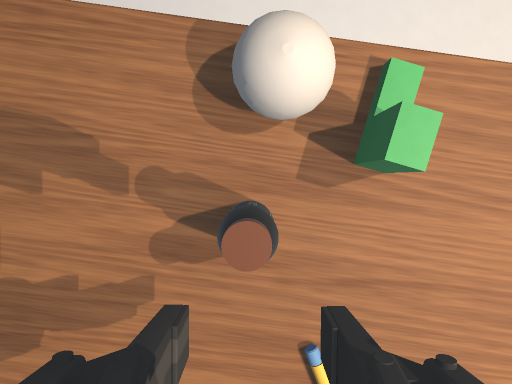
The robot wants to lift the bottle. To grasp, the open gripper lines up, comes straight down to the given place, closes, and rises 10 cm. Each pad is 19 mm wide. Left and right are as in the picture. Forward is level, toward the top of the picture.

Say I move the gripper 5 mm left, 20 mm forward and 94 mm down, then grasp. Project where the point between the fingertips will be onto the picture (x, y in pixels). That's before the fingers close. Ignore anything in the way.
(247, 234)

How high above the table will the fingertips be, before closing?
60 mm

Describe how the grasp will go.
It's held firmly, and lifts cleanly.

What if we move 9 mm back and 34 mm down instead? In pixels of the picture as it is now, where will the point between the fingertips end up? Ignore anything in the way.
(255, 317)
